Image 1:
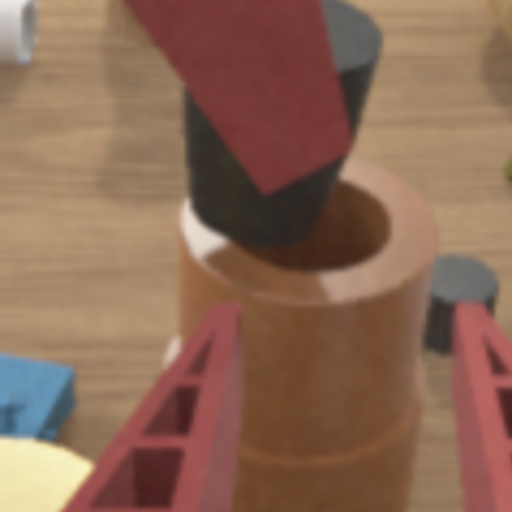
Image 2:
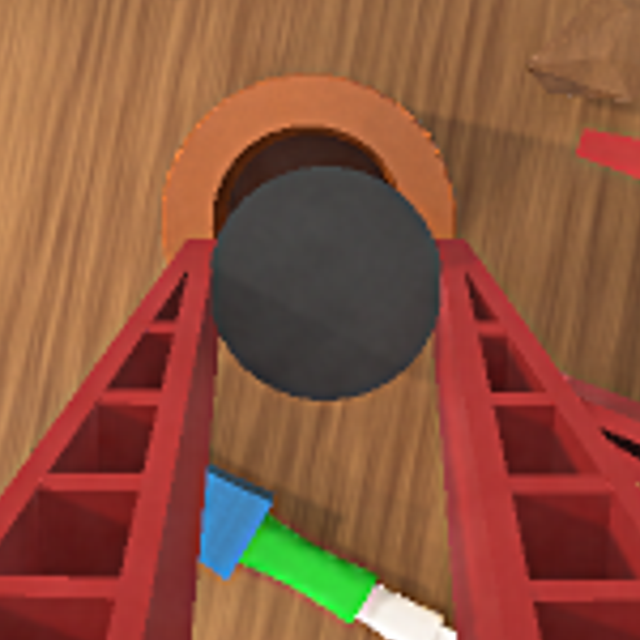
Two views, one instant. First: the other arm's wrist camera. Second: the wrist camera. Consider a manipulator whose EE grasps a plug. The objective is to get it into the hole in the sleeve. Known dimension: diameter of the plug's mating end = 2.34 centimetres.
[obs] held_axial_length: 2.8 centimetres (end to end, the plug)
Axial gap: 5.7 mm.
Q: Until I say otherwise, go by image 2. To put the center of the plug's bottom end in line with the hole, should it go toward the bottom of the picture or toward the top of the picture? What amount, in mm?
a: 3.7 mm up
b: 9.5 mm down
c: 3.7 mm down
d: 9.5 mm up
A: d
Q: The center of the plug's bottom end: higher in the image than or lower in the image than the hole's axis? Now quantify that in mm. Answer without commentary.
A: lower, 9.5 mm
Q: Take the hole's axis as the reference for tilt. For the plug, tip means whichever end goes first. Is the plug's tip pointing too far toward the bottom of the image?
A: Yes
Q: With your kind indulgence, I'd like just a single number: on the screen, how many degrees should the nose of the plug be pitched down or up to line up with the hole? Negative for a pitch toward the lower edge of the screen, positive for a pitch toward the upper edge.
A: +7°
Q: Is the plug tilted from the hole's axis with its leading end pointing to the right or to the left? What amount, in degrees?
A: right, 1°
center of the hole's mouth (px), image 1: (309, 220)
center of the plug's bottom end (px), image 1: (253, 210)
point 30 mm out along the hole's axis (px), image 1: (324, 36)
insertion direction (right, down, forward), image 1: [-0.06, 0.76, 0.64]
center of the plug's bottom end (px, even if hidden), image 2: (332, 299)
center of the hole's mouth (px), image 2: (308, 221)
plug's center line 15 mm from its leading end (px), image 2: (328, 291)
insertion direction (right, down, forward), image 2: [0.05, -0.03, 1.00]
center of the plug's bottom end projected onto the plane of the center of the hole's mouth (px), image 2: (332, 297)
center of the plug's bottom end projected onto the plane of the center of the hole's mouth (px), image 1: (251, 242)
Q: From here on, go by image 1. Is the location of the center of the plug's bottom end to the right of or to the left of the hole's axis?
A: left
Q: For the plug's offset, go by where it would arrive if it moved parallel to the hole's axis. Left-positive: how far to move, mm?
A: -7.9 mm
